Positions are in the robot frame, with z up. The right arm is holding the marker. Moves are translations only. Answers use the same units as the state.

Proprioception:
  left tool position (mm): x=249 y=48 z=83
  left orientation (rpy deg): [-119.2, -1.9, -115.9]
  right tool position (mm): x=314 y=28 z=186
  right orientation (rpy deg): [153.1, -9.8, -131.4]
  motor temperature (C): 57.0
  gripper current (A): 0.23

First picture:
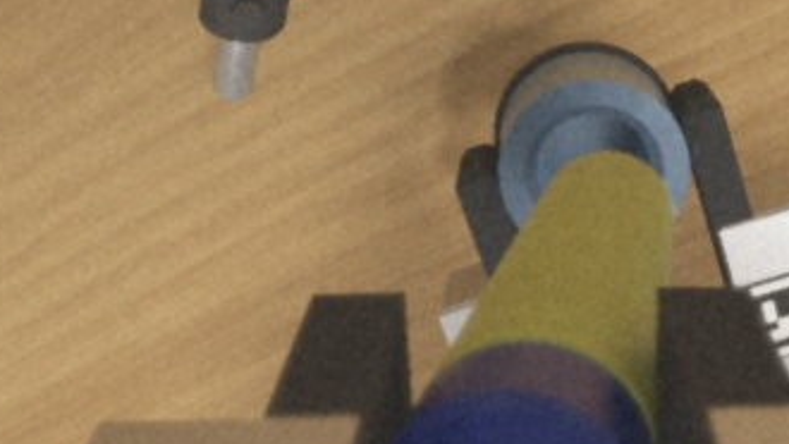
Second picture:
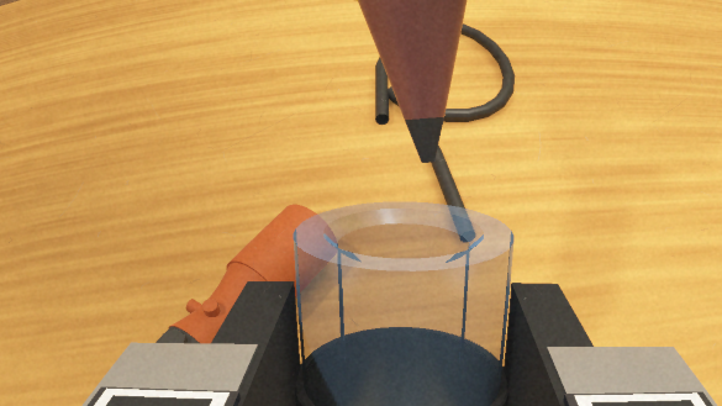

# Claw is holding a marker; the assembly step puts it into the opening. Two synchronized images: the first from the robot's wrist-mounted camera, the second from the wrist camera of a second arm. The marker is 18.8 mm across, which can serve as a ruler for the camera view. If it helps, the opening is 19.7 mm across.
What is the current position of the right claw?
x=314 y=28 z=186
